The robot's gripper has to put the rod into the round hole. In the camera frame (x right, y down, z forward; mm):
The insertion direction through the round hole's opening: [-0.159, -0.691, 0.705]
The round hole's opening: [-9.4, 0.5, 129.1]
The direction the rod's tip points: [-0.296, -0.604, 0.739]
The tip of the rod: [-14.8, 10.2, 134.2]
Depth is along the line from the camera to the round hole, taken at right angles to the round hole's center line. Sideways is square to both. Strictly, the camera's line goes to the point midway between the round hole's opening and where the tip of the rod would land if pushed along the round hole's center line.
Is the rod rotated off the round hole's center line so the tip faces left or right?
Left
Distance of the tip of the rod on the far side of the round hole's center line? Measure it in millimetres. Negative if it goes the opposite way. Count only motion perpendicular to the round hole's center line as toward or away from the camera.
10.4
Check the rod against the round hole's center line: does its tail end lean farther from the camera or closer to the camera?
Closer
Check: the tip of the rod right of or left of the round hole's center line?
Left
